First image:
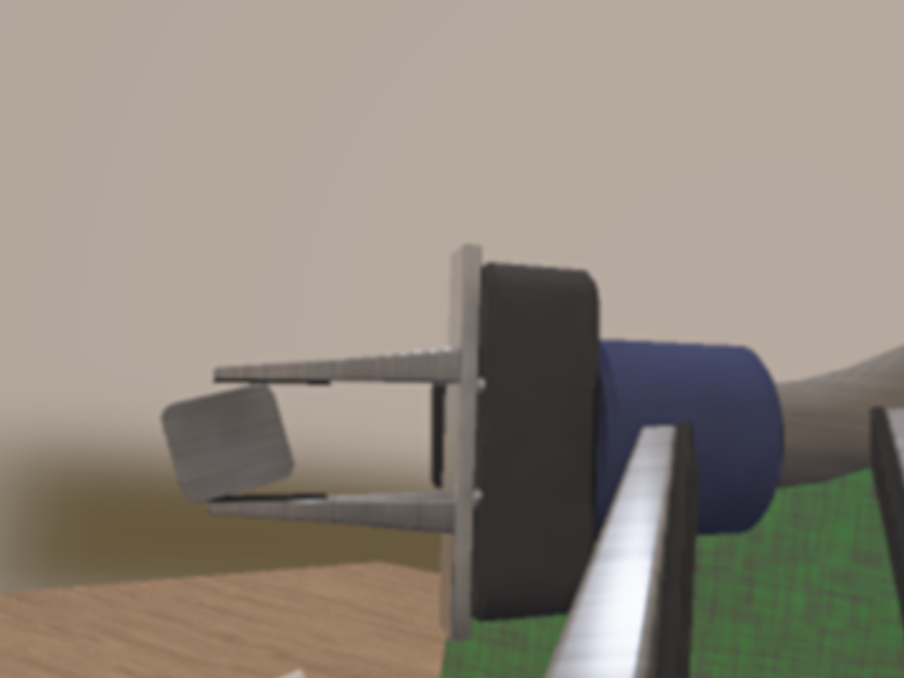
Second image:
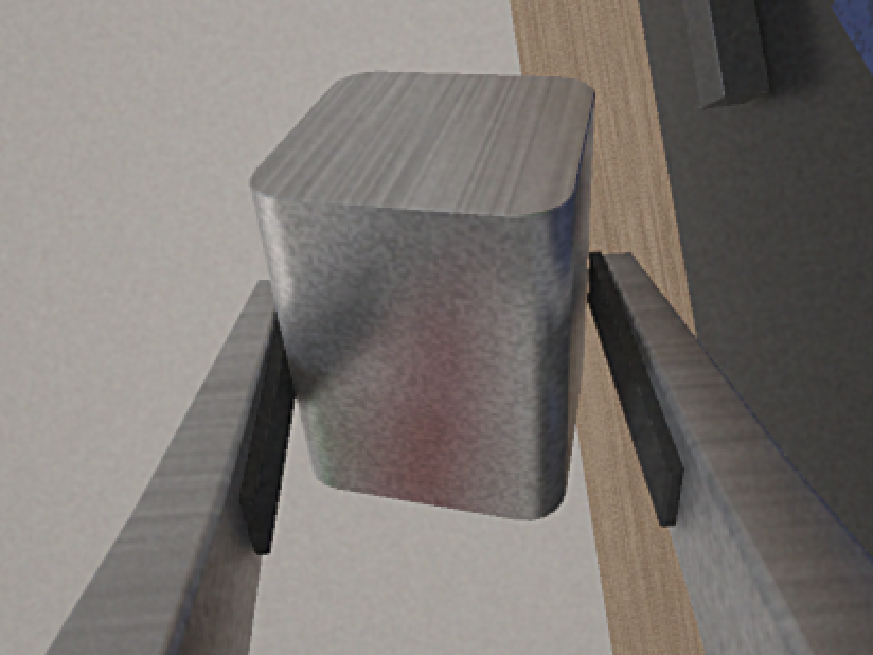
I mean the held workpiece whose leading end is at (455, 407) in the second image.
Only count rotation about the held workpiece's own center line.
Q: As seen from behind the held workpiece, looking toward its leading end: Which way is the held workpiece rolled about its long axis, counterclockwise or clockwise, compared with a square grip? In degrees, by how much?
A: Clockwise, 16°
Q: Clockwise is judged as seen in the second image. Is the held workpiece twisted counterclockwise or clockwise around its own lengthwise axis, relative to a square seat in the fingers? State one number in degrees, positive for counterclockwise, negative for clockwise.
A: -16
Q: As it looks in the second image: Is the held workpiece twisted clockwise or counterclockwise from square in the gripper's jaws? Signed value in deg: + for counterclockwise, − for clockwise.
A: -16
